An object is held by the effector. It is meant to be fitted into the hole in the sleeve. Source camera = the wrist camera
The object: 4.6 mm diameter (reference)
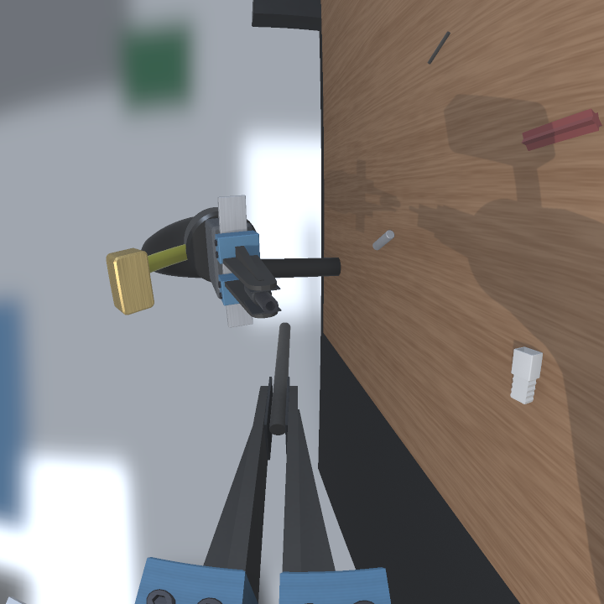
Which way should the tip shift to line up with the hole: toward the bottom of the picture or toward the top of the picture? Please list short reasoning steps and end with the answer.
Tip at [285, 327], hole at [270, 306]
Gap along the axis ≈ 21.9 mm
Pushed straight in, it lands at [270, 309]
Its miss has a component of 3.4 px toward the bottom of the picture
Scale that way ≈ 2.0 px/mm
Offset = 3.4 / 2.0 = 1.7 mm
Answer: up
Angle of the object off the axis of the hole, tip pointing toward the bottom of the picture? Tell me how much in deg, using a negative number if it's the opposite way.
-6
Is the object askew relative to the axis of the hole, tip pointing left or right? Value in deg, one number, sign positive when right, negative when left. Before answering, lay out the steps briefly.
Tip at [285, 327]
50 mm back along its center line: [278, 411]
If it were straight, that would be at [340, 391]
The difference has a component of 57.9 px left
At about 3.28 px/mm, that's 57.9 / 3.28 = 17.7 mm
Its rear end leans asin(17.7 / 50) = 21° that way, so its tip points right
Answer: 21
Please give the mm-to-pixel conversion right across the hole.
2.1
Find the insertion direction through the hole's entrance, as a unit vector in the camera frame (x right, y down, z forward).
[-0.36, -0.30, 0.88]
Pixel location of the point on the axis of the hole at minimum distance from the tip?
[285, 323]
